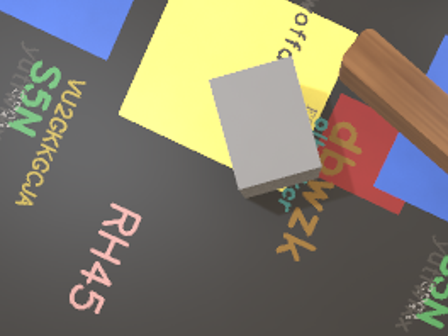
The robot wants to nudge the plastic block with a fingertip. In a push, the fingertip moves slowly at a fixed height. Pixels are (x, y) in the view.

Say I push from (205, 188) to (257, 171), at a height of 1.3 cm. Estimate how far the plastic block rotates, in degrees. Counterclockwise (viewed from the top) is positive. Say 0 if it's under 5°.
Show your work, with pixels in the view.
In the view, it goes mostly right.
The center of mass is at (266, 132).
The push's line passes below the center of mass.
Pushing right, below the center of mass, turns it counterclockwise.
Answer: 18
